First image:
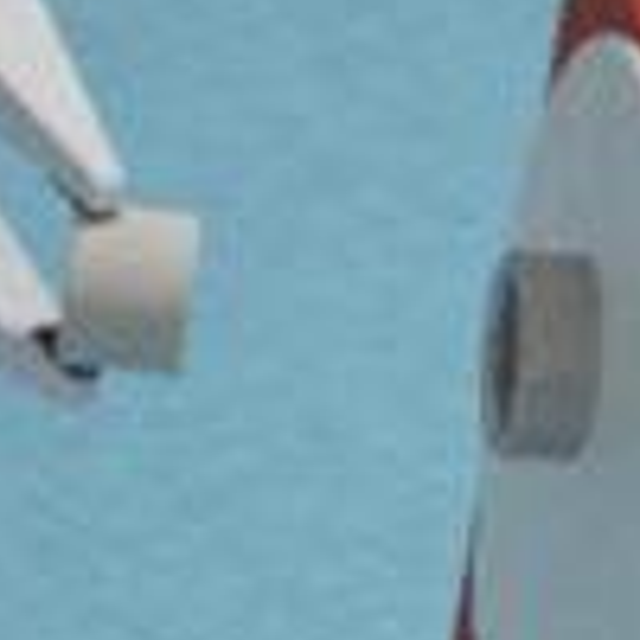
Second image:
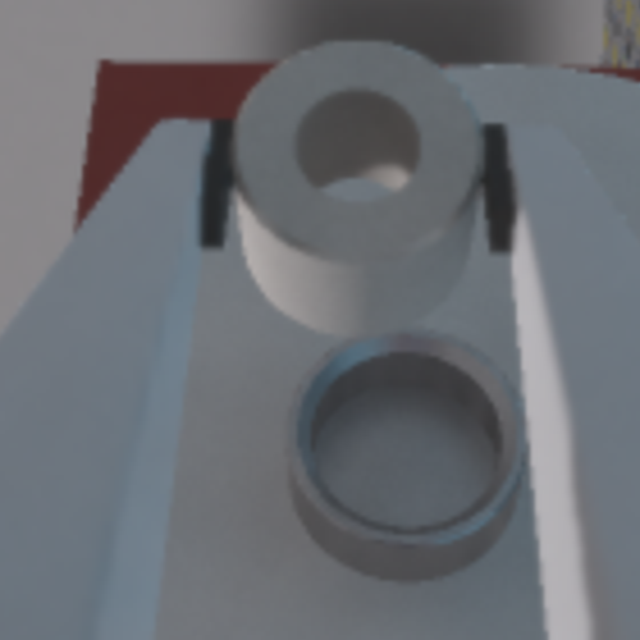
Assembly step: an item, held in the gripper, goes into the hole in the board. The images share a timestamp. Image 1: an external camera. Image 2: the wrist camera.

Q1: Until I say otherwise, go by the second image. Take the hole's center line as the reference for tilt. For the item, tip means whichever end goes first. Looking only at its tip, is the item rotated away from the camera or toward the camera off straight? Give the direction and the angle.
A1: Away from the camera, 8.7°
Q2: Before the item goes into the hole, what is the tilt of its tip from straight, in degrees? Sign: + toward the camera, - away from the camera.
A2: -8.7°
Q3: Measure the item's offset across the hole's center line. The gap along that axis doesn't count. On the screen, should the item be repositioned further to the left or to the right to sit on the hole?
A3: It should be repositioned further to the right.
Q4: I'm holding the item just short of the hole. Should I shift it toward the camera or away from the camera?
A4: I should shift it away from the camera.
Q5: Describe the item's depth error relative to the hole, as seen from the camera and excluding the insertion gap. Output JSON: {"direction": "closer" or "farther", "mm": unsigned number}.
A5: {"direction": "closer", "mm": 1}
